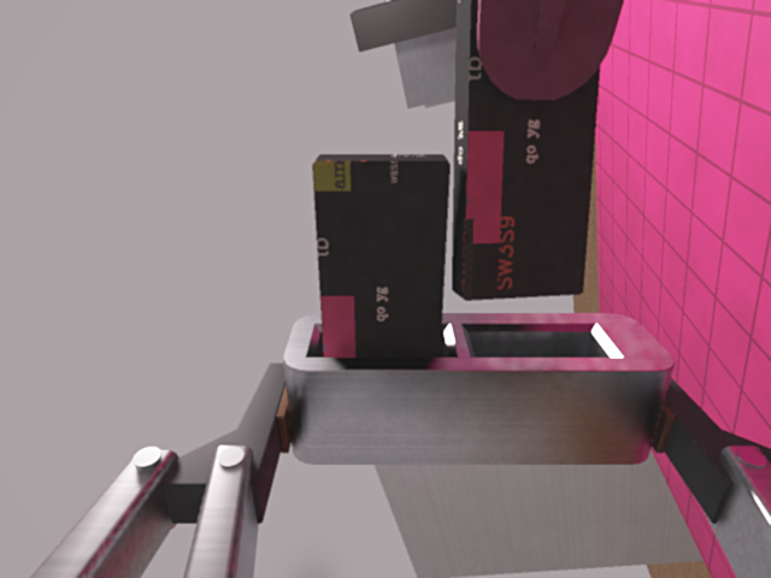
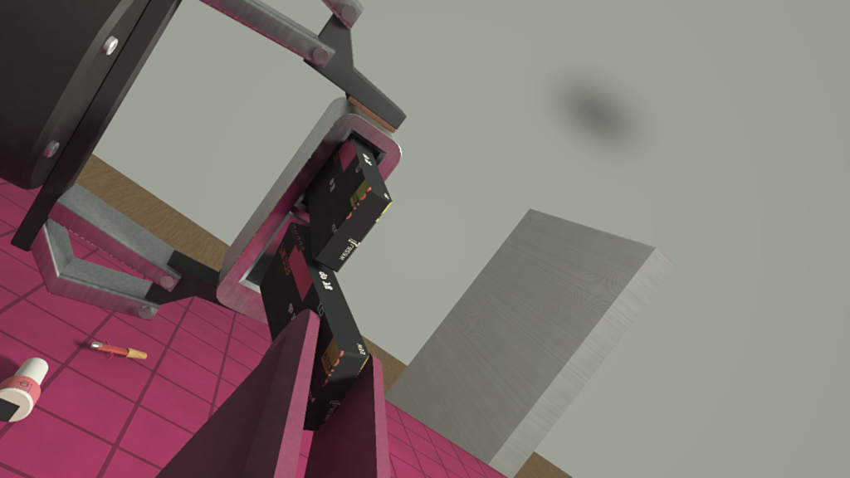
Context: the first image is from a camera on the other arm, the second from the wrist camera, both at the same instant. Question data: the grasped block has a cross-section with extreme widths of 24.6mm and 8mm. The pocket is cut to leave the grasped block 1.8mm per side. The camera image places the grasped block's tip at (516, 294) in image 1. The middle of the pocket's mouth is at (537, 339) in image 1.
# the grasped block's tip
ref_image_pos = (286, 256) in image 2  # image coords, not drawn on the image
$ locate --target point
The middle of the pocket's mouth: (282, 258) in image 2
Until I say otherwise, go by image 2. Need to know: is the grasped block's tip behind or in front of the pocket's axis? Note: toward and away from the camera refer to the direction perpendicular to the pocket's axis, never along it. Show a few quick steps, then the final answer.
Image 2: tip at (286, 256), pocket at (282, 258)
Image 1: tip at (516, 294), pocket at (537, 339)
Let g be the gap along the axis, d the offset away from image 2's camera, and s the offset to the right in image 2
s ≈ 1.2 mm
In image 2 it looks -0.4 mm out along the axis: 0.47 g + 0.88 d - 0.01 s = -0.4
In image 1 it looks 8.4 mm out along the axis: 0.87 g + 0.37 d + 0.31 s = 8.4
Solving: g = 12.2 mm, d = -6.9 mm
So: in front
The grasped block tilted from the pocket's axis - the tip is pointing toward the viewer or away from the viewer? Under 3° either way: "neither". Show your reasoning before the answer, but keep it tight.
Tip at (286, 256)
50 mm back along its center line: (324, 371)
If it were straight, that would be at (284, 359)
The difference has a component of 16.7 px away from the viewer
At about 3.4 px/mm, that's 16.7 / 3.4 = 4.9 mm
Its rear end leans asin(4.9 / 50) = 6° that way, so its tip points toward the viewer
So: toward
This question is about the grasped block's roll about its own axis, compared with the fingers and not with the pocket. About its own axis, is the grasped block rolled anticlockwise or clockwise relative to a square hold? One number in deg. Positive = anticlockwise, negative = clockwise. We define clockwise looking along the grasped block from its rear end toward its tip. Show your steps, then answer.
Across its tip, its midline runs from (276, 254) to (296, 259)
Square in the fingers, that would run from (277, 252) to (295, 261)
So it's rolled about 15° anticlockwise
So: 15
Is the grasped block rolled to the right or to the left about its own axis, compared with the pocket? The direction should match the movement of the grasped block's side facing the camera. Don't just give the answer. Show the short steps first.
Across its tip, its midline runs from (276, 254) to (296, 259)
Matched to the pocket, that would run from (276, 252) to (295, 260)
So it's rolled about 10° to the left
So: left
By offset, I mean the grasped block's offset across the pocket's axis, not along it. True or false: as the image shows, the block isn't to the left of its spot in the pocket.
True
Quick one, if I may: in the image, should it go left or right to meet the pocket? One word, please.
left
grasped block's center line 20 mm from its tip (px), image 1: (520, 193)
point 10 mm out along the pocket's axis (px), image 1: (543, 297)
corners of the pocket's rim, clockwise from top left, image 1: (468, 326), (592, 326), (613, 353), (476, 353)
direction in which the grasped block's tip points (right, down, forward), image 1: [0.01, 0.98, 0.22]
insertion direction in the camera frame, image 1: [0.00, 0.91, 0.42]
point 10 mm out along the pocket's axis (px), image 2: (282, 272)
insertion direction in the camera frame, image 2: [-0.21, -0.44, 0.87]
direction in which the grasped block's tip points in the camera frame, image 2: [-0.37, -0.52, 0.76]
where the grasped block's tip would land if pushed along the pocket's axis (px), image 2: (286, 239)
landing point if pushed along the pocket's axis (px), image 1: (509, 345)
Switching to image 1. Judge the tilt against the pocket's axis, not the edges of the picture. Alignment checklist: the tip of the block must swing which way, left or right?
left
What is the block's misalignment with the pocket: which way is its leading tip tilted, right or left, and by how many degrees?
Right, 4 degrees
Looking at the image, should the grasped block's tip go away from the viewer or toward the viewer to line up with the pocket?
away
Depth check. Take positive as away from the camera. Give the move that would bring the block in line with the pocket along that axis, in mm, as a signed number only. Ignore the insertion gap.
+4.4
